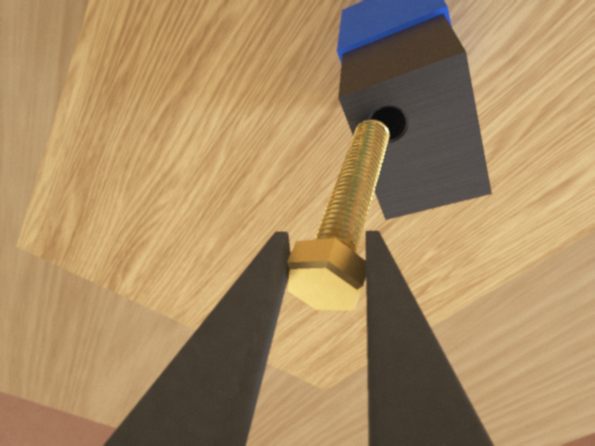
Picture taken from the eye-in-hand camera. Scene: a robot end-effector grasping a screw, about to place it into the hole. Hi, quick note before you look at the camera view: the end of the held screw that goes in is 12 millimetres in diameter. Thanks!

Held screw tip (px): (372, 133)
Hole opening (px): (387, 125)
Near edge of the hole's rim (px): (386, 108)
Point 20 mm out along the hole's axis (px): (390, 154)
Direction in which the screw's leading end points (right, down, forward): [0.30, -0.70, 0.64]
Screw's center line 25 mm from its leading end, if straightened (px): (374, 173)
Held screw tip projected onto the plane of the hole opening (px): (372, 129)
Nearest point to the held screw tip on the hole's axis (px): (387, 129)

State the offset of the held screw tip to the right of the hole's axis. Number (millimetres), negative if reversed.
-5.3

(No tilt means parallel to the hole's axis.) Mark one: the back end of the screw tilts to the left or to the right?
left

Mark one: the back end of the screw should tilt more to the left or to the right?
right

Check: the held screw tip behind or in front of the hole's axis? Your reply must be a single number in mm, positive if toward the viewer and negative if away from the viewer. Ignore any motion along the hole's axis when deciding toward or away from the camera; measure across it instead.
-1.1

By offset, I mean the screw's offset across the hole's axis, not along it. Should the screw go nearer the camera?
Yes

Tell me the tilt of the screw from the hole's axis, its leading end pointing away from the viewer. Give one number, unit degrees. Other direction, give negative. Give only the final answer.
-5

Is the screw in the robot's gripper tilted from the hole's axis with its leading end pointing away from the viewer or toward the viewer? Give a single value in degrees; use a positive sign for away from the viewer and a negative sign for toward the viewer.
-5
